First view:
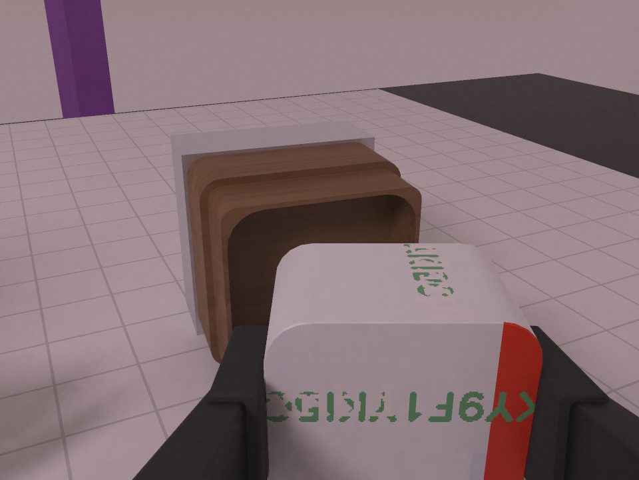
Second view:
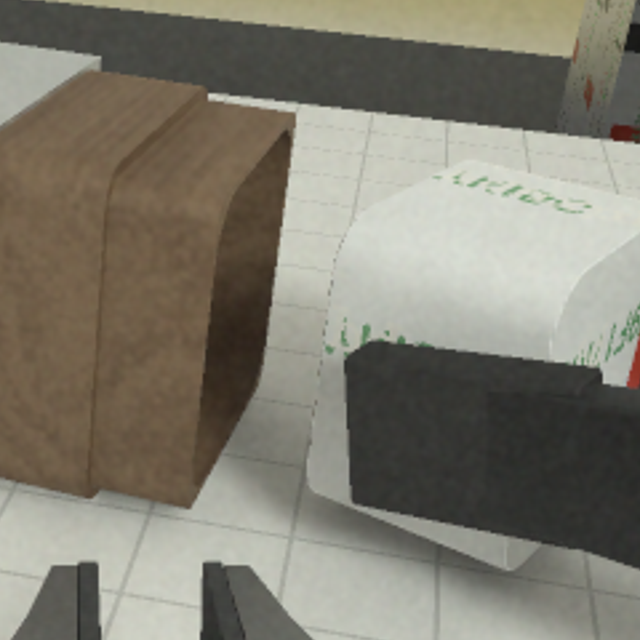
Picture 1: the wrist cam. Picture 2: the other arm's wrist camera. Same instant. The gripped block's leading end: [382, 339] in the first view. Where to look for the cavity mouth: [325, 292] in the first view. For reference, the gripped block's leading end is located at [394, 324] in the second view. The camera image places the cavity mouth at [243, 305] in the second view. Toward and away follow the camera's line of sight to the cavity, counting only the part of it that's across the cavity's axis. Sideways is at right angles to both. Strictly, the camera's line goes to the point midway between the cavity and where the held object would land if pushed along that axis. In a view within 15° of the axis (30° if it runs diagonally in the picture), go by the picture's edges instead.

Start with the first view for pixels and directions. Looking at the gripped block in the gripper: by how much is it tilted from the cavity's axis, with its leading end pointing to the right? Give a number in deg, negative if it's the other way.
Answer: 16
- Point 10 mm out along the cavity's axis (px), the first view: [339, 311]
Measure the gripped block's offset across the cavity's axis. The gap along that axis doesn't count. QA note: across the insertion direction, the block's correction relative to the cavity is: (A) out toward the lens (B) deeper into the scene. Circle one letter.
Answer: A
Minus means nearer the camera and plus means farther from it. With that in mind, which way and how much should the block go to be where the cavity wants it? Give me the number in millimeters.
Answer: -3.3 mm
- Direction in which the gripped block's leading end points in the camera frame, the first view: [0.00, -0.39, 0.92]
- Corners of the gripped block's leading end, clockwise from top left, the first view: [274, 242], [498, 242], [476, 423], [280, 423]
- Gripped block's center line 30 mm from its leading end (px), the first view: [396, 426]
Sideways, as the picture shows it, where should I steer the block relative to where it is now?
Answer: Further left
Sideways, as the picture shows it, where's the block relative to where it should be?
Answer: Too far right
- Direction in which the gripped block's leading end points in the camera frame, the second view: [-0.77, -0.33, 0.54]
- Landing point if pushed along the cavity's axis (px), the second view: [250, 297]
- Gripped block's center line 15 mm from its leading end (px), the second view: [481, 352]
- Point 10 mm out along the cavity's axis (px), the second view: [304, 316]
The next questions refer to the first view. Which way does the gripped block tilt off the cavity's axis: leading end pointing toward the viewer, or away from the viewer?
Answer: Away
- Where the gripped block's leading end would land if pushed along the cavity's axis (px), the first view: [343, 291]
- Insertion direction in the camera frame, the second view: [-0.94, -0.21, 0.27]
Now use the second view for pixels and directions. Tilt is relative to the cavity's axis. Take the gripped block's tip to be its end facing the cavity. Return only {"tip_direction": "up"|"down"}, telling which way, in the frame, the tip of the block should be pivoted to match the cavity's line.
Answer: {"tip_direction": "down"}
